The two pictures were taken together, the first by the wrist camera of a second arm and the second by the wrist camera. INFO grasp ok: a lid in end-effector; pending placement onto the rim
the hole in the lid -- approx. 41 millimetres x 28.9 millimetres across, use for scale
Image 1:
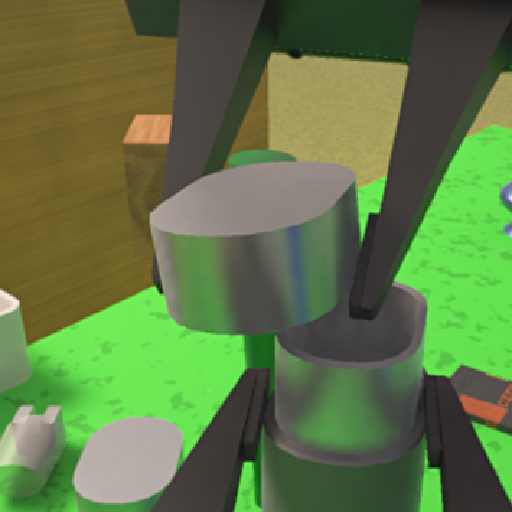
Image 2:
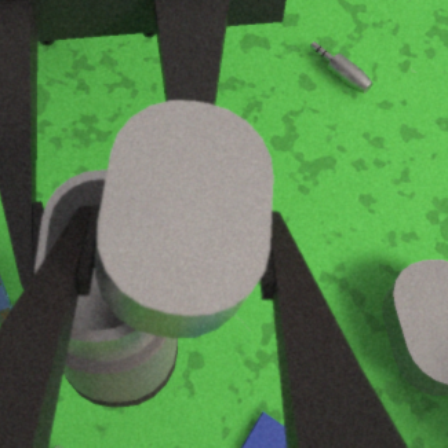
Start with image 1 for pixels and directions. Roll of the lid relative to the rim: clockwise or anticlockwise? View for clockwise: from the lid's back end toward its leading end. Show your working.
Across its leading end, its midline runs from (193, 279) to (351, 284)
Matched to the rim, that would run from (190, 282) to (353, 281)
So it's rolled about 4° clockwise
Answer: clockwise

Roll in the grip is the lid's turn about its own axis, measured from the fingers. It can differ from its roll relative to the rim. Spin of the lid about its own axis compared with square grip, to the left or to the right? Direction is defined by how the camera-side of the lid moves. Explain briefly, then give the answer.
Across its leading end, its midline runs from (193, 279) to (351, 284)
Square in the fingers, that would run from (190, 282) to (353, 281)
So it's rolled about 4° to the left
Answer: left

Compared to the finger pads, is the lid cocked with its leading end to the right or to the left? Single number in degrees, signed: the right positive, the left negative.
7

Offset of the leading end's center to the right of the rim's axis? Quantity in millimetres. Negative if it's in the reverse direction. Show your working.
Leading end at (270, 282), rim at (355, 316)
Gap along the axis ≈ 6.5 mm
Pushed straight on, it lands at (270, 311)
Its miss has a component of 85.2 px to the left
Scale that way ≈ 4.98 px/mm
Offset = 85.2 / 4.98 = 17.1 mm
Answer: -17.1

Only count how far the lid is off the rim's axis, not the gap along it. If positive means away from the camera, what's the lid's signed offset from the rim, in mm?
+1.5 mm

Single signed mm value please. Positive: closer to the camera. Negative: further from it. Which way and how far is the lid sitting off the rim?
-1.5

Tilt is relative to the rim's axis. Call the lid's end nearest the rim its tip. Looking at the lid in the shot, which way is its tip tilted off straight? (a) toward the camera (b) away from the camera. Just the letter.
a

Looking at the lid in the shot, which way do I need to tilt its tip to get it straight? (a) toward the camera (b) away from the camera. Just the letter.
b
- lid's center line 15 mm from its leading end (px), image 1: (260, 209)
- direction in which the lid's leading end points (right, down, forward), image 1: [0.07, 0.91, 0.41]
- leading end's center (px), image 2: (177, 232)
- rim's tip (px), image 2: (100, 250)
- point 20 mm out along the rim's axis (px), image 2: (91, 215)
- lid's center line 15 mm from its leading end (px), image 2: (186, 206)
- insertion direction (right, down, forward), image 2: [-0.03, 0.50, 0.87]
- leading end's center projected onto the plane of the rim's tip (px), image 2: (177, 243)
